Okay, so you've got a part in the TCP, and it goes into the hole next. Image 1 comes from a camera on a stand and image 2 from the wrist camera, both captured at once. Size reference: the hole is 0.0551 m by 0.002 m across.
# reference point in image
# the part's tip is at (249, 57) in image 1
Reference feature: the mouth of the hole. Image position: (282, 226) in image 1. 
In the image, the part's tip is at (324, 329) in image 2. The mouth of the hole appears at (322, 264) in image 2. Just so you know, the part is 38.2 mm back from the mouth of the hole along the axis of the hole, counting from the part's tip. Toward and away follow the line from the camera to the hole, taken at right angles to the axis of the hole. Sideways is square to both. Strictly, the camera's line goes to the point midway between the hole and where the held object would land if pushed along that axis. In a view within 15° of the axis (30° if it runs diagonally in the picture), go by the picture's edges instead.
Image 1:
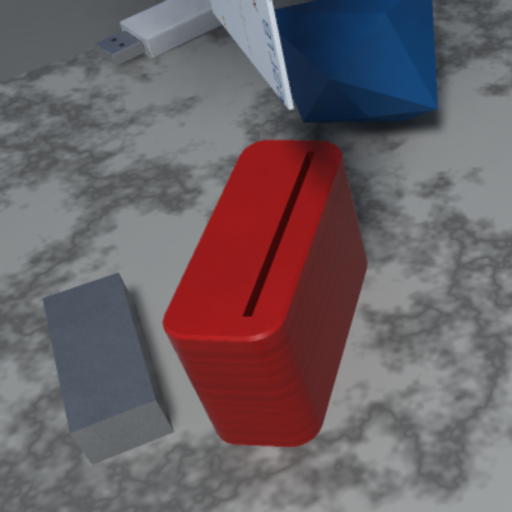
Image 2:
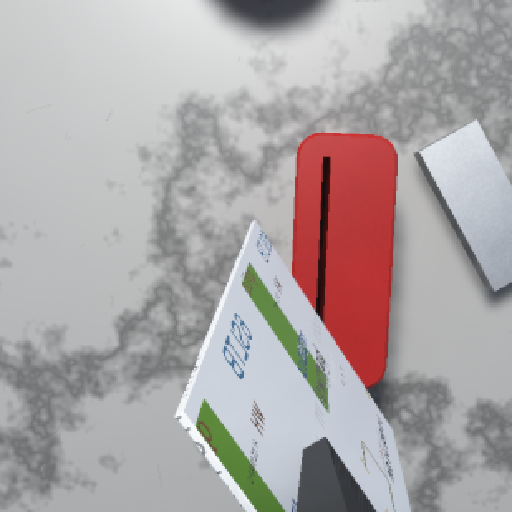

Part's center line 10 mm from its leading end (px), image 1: (238, 8)
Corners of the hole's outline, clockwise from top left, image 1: (307, 152), (315, 152), (252, 315), (242, 315)
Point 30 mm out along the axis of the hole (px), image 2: (326, 280)
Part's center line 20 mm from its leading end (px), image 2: (326, 366)
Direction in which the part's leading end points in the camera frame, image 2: [-0.03, -0.25, 0.97]
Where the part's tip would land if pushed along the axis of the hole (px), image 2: (320, 299)
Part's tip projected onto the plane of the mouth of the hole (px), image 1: (292, 200)
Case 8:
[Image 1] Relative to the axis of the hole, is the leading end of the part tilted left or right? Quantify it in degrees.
3.8 degrees left
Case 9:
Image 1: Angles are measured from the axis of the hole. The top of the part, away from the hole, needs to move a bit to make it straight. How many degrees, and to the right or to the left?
3.8° to the left
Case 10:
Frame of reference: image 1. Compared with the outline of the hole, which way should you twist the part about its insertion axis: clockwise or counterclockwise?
Twist it clockwise.
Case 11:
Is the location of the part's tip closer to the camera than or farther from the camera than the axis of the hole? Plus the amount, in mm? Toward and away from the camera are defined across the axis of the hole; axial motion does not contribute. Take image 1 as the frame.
8.2 mm farther
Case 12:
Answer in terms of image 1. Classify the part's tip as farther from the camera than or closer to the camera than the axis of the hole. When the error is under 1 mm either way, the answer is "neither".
Farther
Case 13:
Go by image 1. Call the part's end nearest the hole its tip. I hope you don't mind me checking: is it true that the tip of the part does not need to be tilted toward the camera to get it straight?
Yes
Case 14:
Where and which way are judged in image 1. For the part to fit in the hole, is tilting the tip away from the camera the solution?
Yes
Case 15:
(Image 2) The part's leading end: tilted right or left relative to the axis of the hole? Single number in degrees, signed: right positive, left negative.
0.7
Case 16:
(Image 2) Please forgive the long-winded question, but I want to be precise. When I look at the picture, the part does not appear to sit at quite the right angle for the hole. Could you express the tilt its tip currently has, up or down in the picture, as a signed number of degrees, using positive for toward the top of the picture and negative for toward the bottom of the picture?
+8.0°
